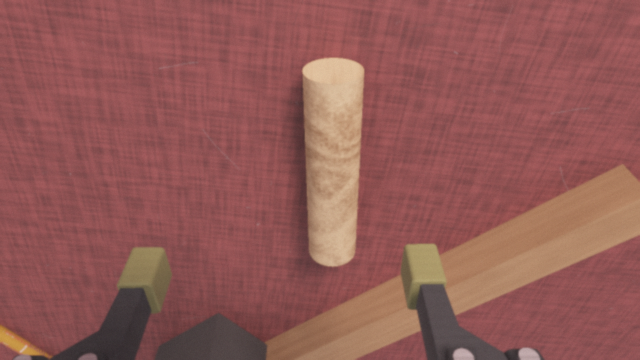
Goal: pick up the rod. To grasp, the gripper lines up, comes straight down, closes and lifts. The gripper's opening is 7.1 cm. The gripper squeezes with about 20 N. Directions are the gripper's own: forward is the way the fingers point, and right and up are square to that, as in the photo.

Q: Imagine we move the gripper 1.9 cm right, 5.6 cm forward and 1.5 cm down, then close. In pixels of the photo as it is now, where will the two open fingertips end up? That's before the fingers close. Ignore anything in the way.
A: (254, 186) and (422, 184)

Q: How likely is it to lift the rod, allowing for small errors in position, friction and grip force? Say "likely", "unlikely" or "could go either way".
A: could go either way
